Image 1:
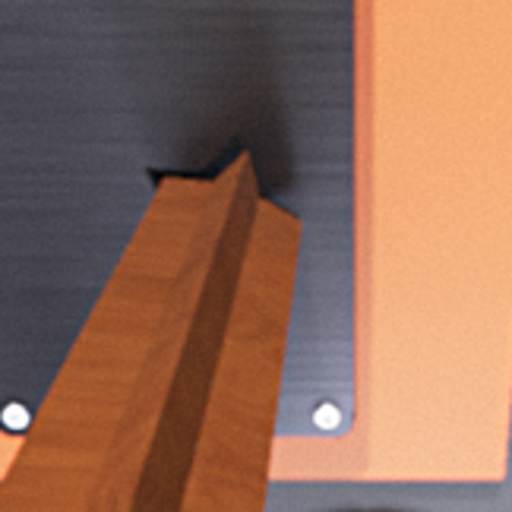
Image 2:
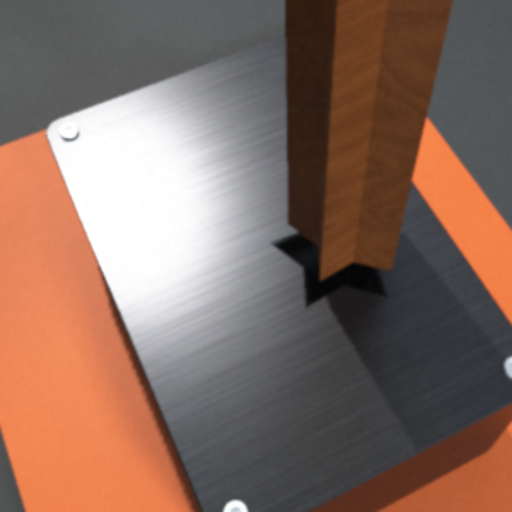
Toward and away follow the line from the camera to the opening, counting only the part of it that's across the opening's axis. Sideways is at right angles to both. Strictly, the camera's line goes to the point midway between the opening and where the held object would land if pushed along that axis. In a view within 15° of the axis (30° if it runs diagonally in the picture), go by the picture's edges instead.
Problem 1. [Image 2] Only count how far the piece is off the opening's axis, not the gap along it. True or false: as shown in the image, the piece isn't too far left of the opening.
True

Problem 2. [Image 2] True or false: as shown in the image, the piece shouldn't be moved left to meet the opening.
False

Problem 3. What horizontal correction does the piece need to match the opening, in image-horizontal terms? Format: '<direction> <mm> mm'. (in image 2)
left 1.7 mm

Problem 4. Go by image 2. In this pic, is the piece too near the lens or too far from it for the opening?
Too far
